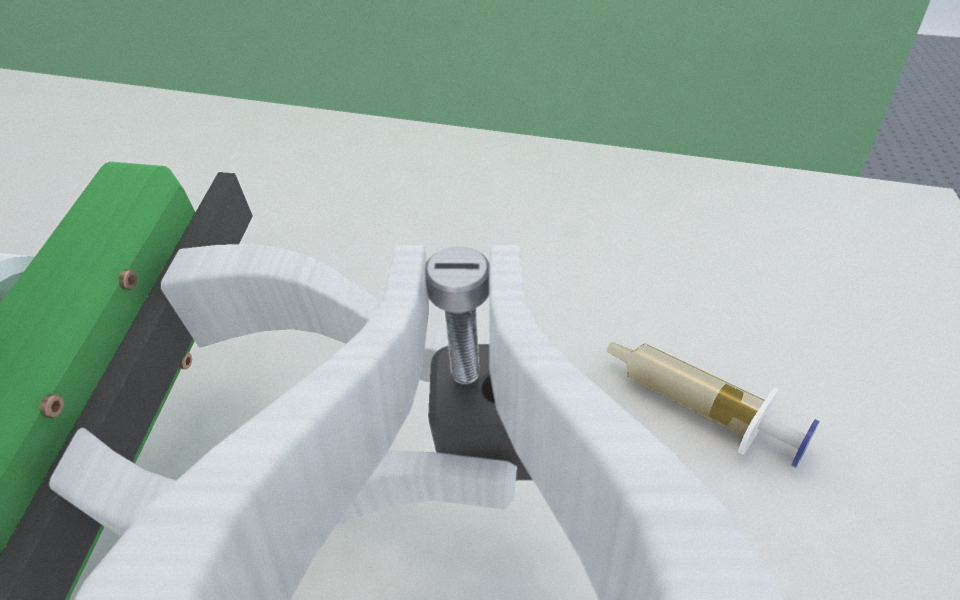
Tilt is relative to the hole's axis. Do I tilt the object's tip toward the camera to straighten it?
No.

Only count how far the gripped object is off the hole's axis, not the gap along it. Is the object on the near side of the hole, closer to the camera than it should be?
No

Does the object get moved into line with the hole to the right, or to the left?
right

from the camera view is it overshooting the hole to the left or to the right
to the left

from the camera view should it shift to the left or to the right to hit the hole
to the right
